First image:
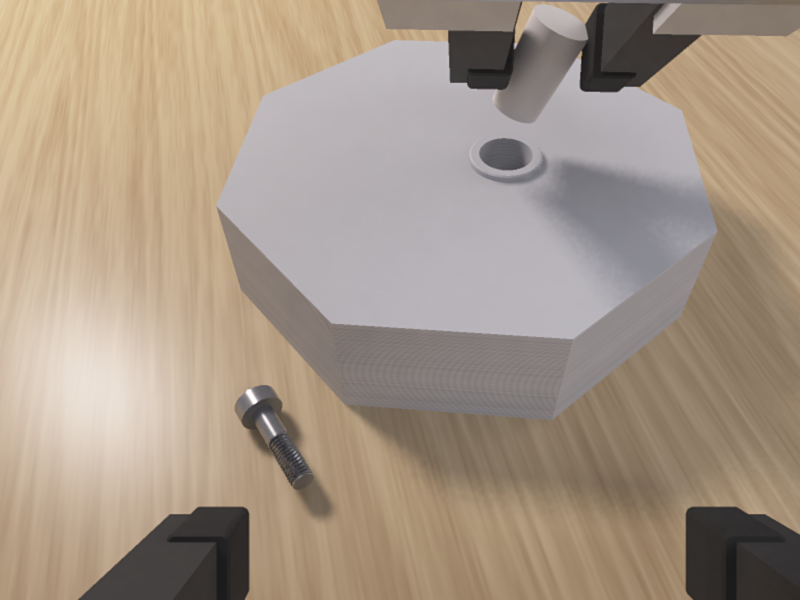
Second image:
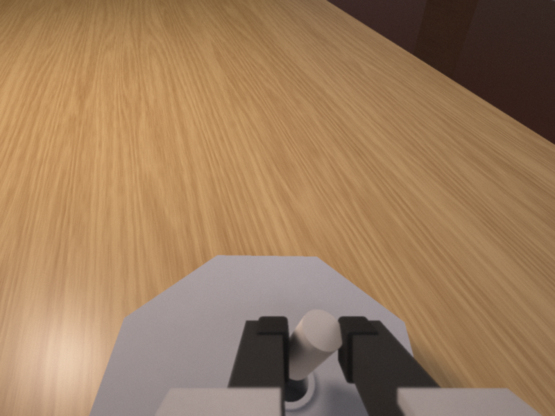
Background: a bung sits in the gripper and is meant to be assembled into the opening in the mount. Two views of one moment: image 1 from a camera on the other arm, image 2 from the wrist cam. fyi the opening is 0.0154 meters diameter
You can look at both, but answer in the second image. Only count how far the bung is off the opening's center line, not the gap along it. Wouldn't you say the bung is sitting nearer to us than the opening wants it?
No
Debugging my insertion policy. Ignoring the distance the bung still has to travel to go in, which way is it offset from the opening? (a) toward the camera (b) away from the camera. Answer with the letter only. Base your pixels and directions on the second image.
b
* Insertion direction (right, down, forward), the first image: [0.03, 0.67, 0.75]
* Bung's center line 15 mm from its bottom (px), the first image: [541, 59]
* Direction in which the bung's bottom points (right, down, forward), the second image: [-0.36, 0.70, 0.62]
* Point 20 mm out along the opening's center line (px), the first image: [512, 91]
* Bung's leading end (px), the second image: [294, 362]
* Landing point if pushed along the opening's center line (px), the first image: [510, 149]
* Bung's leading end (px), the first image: [515, 107]
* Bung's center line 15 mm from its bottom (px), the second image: [310, 344]
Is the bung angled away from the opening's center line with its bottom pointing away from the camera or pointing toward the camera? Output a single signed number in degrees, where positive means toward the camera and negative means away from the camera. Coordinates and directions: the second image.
4
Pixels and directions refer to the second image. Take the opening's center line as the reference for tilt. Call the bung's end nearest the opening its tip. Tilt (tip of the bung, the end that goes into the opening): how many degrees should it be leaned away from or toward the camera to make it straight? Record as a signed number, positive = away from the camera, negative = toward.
4°
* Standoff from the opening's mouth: 14 mm
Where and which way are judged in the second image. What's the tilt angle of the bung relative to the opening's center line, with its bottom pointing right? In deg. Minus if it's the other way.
-21
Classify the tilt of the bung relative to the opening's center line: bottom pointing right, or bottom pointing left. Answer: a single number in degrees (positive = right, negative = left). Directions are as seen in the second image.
-21
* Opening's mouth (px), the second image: [290, 382]
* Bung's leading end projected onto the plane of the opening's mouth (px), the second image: [293, 376]
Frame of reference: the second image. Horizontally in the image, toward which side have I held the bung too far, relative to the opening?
The right.
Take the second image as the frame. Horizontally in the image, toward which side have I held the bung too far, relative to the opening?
The right.
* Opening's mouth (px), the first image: [505, 153]
